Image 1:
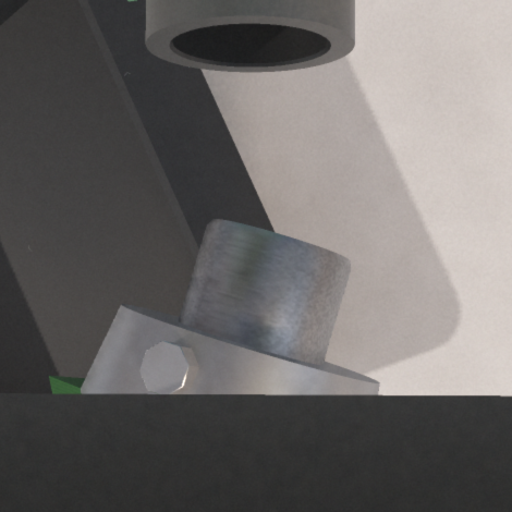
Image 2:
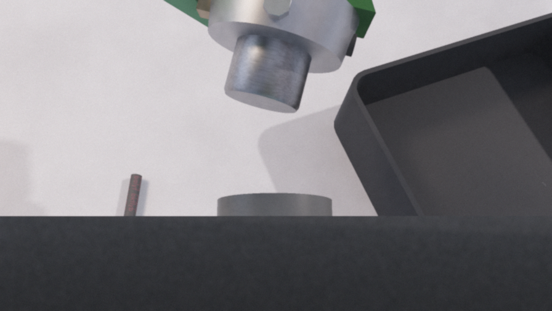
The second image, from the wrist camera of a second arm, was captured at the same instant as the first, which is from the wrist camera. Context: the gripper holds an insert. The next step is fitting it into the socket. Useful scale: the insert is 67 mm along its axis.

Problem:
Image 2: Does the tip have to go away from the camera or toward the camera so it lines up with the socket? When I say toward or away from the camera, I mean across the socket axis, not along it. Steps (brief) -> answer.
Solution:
Image 2: tip at [260, 102], socket at [274, 200]
Image 1: tip at [280, 240], socket at [250, 47]
Let g be the gap along the axis, d the offset away from image 2's camera, and s the offset to the right in image 2
s ≈ -4.1 mm
In image 2 it looks 28.3 mm out along the axis: 0.99 g - 0.13 d = 28.3
In image 1 it looks 4.8 mm across the axis (right is positive): 0.45 d - 0.89 s = 4.8
Solving: g = 28.9 mm, d = 2.6 mm
Answer: Toward
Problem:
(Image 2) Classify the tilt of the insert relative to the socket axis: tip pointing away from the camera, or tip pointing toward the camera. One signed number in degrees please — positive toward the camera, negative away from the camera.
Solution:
-8
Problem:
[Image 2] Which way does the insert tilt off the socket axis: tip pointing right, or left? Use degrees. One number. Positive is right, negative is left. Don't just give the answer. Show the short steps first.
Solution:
Tip at [260, 102]
30 mm back along its center line: [286, 4]
If it were straight, that would be at [261, 7]
The difference has a component of 24.8 px right
At about 3.36 px/mm, that's 24.8 / 3.36 = 7.4 mm
Its rear end leans asin(7.4 / 30) = 14° that way, so its tip points left
Answer: -14
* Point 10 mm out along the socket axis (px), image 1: [249, 114]
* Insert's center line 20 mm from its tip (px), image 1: [242, 368]
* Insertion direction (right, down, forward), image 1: [0.01, -1.00, 0.01]
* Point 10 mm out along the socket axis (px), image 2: [274, 164]
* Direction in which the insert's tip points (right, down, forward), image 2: [-0.25, 0.97, -0.07]
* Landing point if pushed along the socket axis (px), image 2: [259, 202]
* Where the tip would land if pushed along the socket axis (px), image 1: [282, 48]
